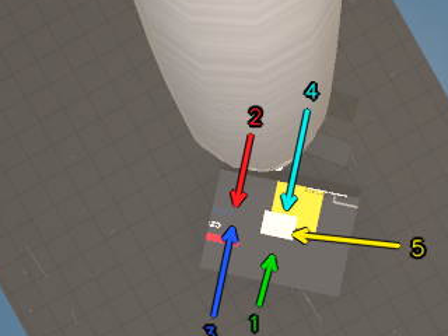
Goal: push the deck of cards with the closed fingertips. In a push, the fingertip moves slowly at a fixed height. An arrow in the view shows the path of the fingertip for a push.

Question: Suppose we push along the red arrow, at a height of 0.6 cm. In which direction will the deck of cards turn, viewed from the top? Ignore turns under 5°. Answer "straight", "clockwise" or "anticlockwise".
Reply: anticlockwise
